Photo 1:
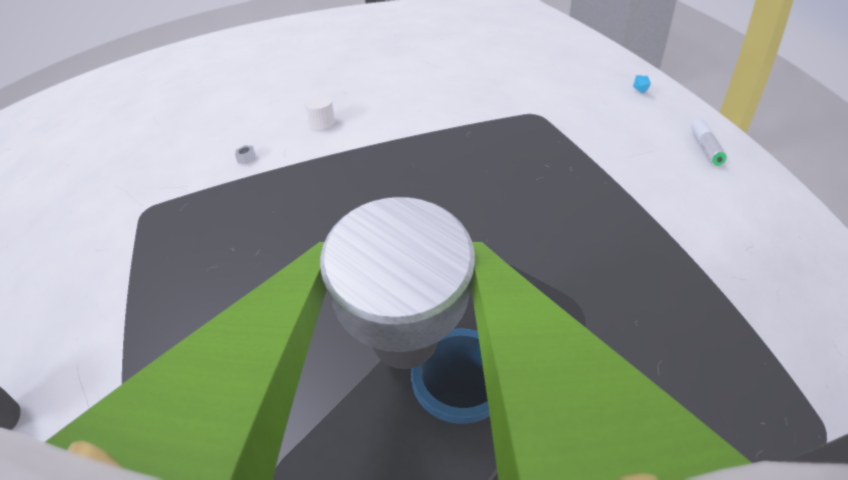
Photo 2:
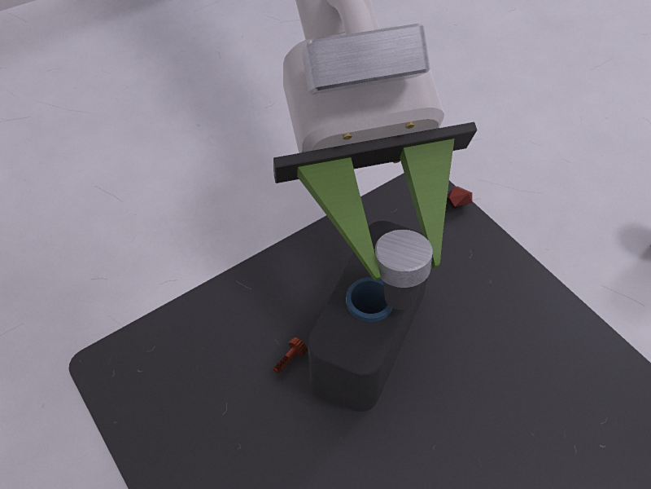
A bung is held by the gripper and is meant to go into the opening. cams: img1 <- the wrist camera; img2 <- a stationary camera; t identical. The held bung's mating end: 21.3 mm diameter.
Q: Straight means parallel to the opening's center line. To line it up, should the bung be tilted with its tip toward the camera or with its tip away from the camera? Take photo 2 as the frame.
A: Tilt it 7° with its tip away from the camera.
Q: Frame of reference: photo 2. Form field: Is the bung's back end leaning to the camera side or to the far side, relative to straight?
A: The back end leans 7° to the far side.
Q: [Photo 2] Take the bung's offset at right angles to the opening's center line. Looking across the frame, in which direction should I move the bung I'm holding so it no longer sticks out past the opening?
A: To the left.
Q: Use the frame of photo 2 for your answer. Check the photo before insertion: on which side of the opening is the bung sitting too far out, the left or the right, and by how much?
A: The right, 17.0 mm
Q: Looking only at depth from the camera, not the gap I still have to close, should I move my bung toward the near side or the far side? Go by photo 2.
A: Toward the far side.
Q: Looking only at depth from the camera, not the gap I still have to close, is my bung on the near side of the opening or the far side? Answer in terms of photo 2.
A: It's on the near side.
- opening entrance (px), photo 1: [462, 370]
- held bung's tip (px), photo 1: [404, 338]
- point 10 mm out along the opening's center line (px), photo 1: [465, 352]
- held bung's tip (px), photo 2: [400, 297]
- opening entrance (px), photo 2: [370, 297]
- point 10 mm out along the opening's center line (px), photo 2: [370, 287]
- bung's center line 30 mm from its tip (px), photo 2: [402, 261]
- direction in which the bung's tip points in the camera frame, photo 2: [0.04, 0.69, 0.72]
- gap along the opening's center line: 5.1 mm
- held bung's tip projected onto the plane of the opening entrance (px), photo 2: [399, 302]
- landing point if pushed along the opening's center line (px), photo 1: [405, 347]
